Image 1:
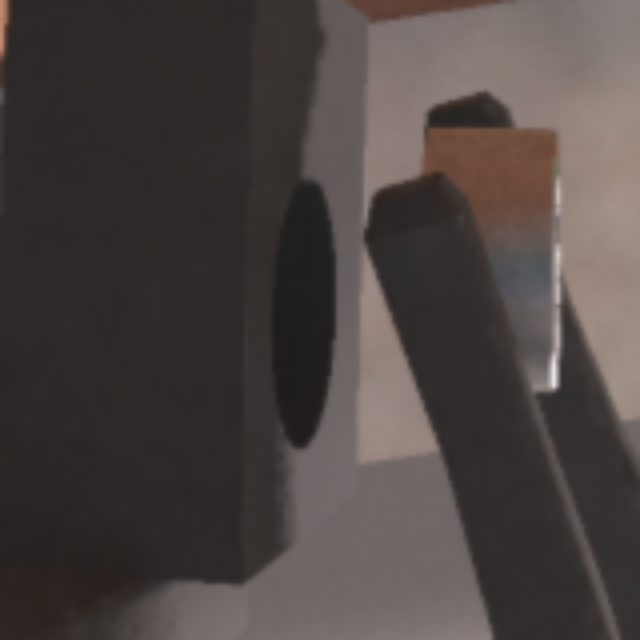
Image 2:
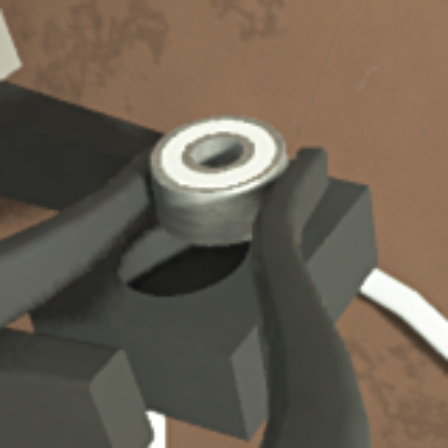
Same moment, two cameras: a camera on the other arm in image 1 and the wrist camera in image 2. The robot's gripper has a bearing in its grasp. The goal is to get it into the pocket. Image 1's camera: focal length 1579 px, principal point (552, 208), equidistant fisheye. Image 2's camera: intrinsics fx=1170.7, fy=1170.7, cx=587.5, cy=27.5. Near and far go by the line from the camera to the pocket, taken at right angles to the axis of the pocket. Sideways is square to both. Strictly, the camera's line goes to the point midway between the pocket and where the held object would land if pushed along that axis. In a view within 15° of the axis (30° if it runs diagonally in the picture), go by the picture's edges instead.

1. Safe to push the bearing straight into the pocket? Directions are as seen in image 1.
Not yet. Swing the bearing's back end 4 deg closer to the camera, pivoting on its leading end. Shift the bearing 4.1 mm down in the image and 5.1 mm closer to the camera. Then guide it straight in.
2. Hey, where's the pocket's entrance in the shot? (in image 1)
(306, 313)
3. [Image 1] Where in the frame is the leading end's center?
(429, 256)
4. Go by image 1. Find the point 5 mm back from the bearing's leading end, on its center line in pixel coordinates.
(500, 258)
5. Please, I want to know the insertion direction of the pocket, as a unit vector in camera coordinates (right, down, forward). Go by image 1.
[-1.00, -0.02, 0.08]
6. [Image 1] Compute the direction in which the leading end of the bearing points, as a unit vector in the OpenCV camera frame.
[-1.00, -0.02, 0.01]
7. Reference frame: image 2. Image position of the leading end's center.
(224, 202)
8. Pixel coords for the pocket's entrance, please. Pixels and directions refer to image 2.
(184, 251)
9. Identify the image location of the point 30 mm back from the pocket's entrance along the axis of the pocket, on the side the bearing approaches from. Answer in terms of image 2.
(145, 76)
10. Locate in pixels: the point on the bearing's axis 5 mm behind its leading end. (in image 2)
(220, 174)
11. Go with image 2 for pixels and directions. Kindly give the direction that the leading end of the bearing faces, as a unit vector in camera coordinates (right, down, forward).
[-0.07, 0.85, 0.52]
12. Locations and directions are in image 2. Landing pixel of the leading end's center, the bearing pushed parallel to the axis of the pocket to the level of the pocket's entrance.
(232, 242)
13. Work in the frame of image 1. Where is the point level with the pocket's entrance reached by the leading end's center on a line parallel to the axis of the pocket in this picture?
(325, 253)
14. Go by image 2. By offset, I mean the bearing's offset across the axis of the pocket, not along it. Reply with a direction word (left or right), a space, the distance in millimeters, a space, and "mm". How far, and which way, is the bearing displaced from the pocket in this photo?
right 6.6 mm
